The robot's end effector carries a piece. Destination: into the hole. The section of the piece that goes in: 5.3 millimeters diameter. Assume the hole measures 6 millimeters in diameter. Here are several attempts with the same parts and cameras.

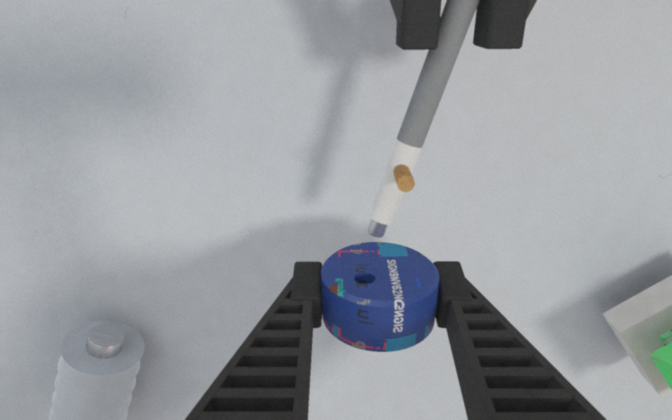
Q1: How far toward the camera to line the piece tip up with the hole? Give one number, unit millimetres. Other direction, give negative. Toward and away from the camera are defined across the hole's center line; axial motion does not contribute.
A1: +10.5
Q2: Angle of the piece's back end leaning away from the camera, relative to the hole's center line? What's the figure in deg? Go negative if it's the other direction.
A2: +2
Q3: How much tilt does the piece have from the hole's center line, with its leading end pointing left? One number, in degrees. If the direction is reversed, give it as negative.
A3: +17
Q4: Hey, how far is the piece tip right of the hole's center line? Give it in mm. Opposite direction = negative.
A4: +2.6
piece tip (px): (375, 233)
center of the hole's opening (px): (364, 277)

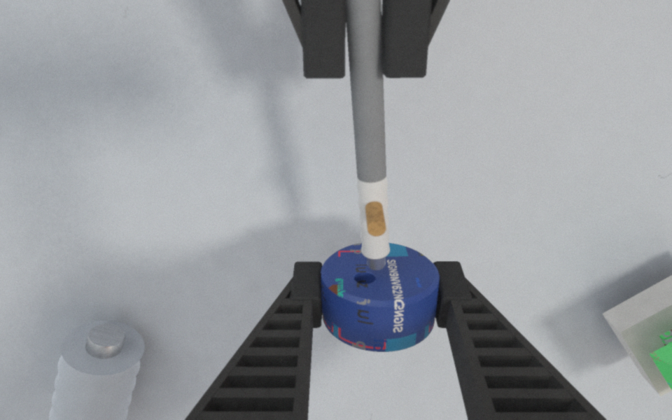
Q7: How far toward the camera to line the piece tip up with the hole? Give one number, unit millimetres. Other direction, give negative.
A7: +2.2
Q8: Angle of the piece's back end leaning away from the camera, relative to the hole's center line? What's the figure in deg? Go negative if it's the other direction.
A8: -8
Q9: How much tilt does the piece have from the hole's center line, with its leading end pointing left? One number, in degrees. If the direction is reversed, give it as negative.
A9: -4
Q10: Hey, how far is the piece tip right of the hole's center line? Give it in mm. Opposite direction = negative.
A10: +3.1
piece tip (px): (376, 265)
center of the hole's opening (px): (364, 277)

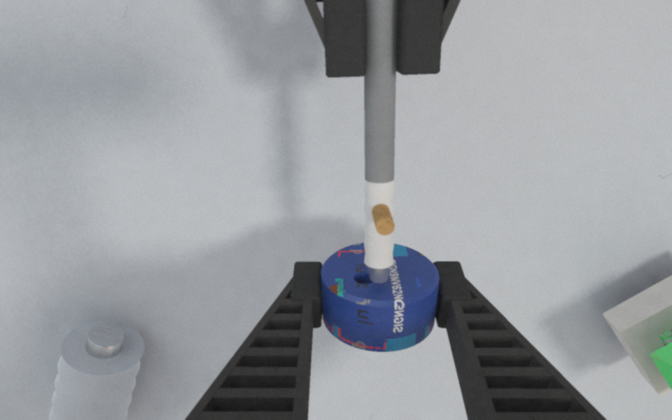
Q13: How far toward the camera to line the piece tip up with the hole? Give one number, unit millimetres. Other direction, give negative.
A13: -3.0
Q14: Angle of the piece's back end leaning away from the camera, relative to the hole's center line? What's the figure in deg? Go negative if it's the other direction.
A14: +2
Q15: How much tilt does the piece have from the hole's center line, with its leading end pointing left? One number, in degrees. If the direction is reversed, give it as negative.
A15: -2
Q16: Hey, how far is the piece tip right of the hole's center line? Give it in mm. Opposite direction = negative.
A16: +3.9
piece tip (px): (378, 278)
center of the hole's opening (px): (364, 277)
